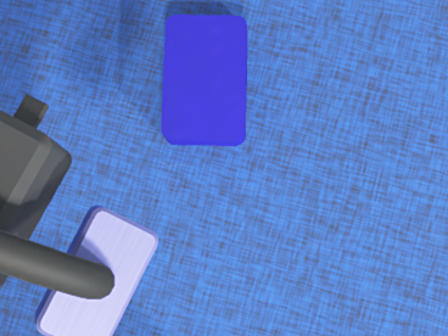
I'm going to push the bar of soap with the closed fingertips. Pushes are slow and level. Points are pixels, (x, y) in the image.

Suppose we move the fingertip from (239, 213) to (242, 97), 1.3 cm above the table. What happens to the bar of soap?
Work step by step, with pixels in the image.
In the image, it goes mostly up.
The center of mass is at (205, 80).
The push's line passes right of the center of mass.
Pushing up, right of the center of mass, turns it counterclockwise.
Answer: It slides, and turns counterclockwise by about 25° (seen from above).
